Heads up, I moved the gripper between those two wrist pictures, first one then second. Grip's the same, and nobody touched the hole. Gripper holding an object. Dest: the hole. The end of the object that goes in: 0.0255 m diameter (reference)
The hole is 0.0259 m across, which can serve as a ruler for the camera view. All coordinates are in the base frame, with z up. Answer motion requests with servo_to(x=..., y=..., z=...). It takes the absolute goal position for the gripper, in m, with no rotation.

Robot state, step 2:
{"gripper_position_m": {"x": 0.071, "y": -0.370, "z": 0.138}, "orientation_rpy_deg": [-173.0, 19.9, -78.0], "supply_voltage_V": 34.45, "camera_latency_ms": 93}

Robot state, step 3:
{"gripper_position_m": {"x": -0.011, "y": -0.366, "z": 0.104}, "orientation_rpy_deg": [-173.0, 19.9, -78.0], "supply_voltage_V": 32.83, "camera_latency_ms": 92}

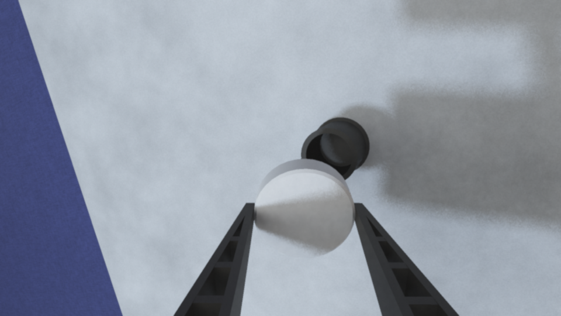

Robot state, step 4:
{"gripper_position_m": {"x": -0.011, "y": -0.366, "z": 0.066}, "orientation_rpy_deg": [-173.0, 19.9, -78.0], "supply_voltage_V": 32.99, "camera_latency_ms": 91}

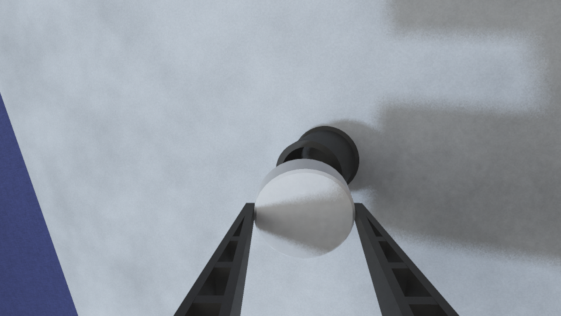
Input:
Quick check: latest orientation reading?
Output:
[-173.0, 19.9, -78.0]

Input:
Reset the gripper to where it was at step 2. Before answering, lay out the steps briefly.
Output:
Now at {"x": -0.011, "y": -0.366, "z": 0.066}
Move by {"x": 0.082, "y": -0.004, "z": 0.072}
x: -0.011 + 0.082 = 0.071
y: -0.366 - 0.004 = -0.370
z: 0.066 + 0.072 = 0.138
Answer: servo_to(x=0.071, y=-0.370, z=0.138)
